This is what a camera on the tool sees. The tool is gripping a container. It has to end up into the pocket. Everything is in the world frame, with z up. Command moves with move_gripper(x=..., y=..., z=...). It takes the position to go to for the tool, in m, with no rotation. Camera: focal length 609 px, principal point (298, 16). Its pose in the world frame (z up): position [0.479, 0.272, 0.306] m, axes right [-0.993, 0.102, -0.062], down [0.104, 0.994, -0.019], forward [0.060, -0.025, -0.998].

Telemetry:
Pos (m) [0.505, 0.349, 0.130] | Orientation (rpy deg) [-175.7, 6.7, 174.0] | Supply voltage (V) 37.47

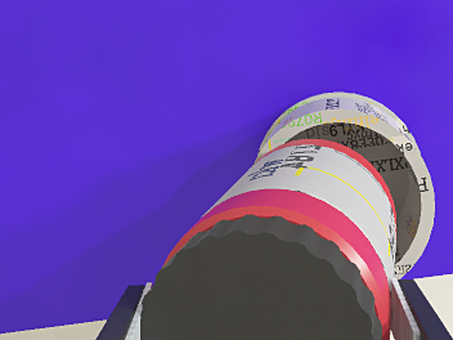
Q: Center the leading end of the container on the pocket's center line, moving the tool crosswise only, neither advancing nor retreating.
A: move_gripper(x=0.495, y=0.346, z=0.130)
